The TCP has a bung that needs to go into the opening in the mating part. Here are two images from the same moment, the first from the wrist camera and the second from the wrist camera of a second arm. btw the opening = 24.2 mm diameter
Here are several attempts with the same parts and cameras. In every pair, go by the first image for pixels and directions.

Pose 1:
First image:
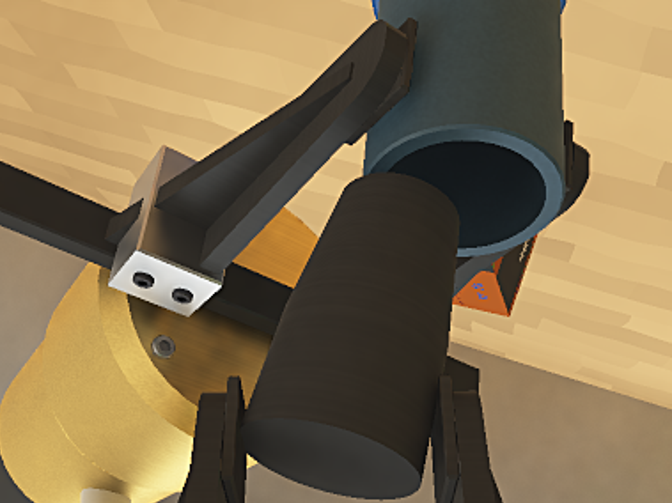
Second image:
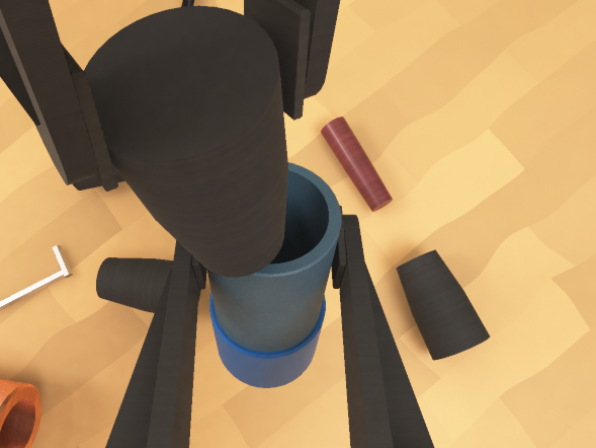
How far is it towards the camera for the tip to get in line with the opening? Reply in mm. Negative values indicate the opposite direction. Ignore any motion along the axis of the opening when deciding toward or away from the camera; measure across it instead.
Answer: 1.5
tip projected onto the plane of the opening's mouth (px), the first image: (399, 204)

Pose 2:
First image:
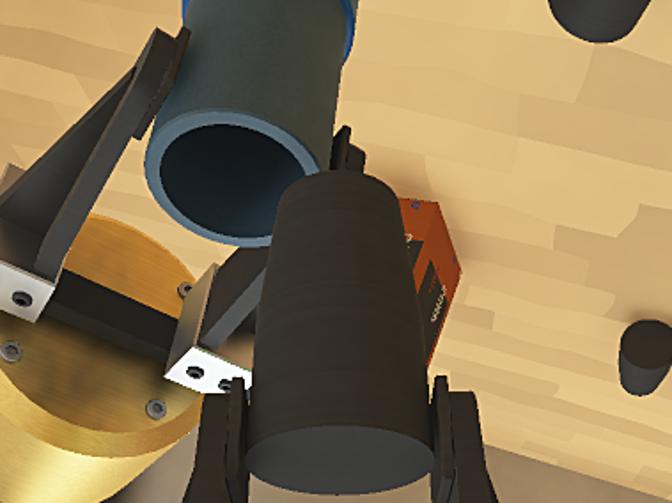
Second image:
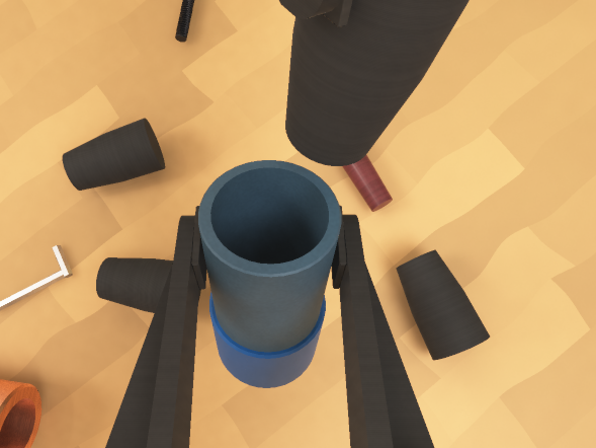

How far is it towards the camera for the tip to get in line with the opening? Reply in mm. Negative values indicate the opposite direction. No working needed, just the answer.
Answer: -8.0

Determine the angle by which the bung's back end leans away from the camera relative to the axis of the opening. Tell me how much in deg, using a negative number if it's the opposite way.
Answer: 6
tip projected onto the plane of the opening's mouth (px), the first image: (343, 167)

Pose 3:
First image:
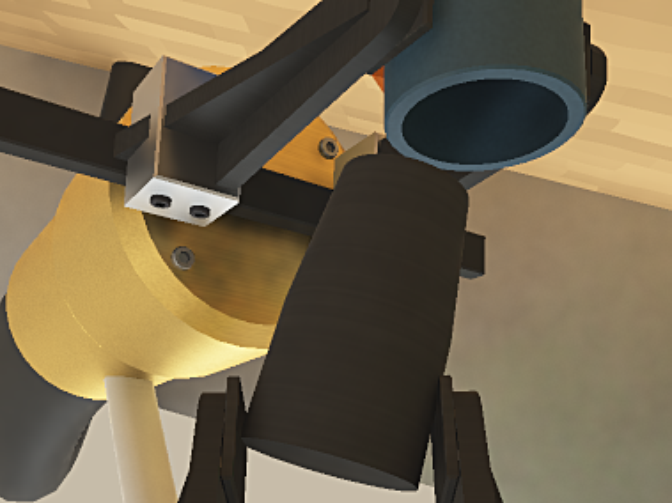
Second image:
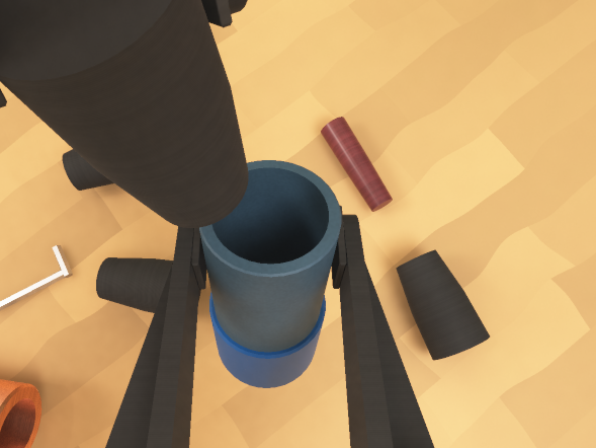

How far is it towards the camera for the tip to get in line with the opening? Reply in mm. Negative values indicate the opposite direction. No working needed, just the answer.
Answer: -6.6
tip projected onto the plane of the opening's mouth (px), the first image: (404, 107)

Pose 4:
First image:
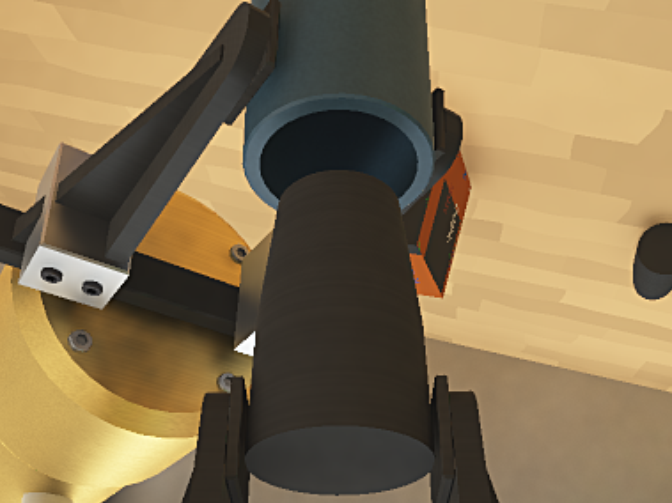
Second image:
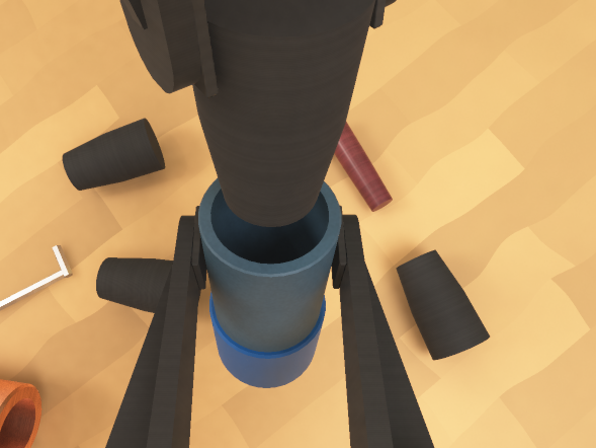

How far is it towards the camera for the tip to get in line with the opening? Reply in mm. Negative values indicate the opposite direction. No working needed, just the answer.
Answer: 0.0

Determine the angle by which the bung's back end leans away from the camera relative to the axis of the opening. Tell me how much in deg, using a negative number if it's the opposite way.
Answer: 0
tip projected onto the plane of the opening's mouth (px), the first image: (338, 168)

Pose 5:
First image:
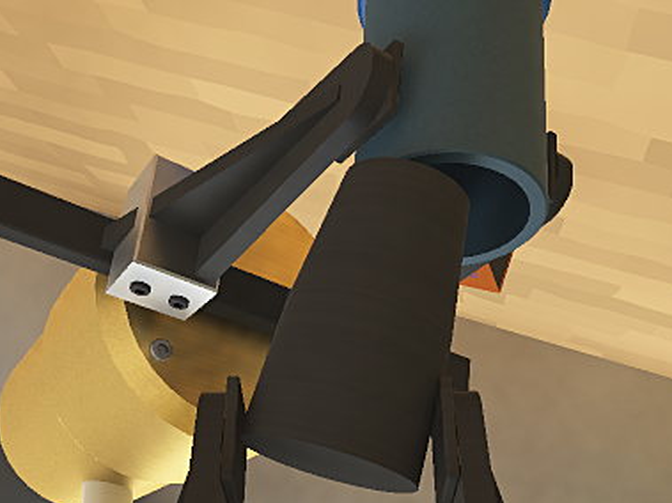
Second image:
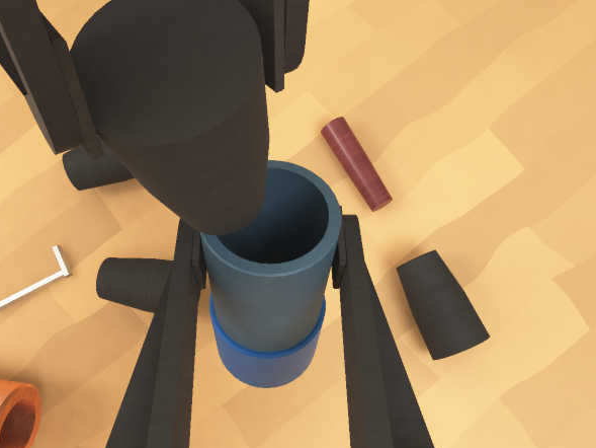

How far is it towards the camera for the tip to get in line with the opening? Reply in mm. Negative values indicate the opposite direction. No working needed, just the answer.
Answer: -8.5

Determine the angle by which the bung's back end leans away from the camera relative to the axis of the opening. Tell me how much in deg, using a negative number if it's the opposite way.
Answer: 8
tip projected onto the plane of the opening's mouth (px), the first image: (407, 179)
